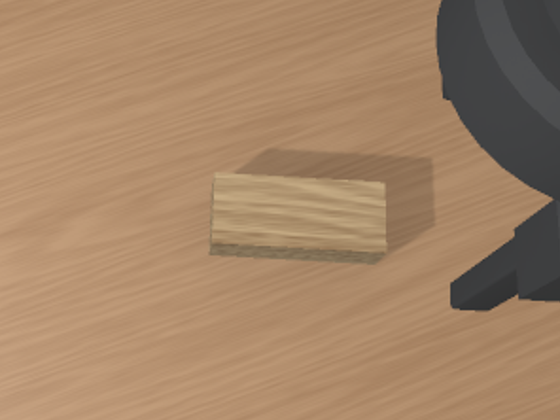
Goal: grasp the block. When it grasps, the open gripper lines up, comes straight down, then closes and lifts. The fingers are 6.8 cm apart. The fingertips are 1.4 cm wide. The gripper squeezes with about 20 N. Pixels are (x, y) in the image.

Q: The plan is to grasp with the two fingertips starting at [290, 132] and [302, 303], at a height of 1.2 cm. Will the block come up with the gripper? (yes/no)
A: yes
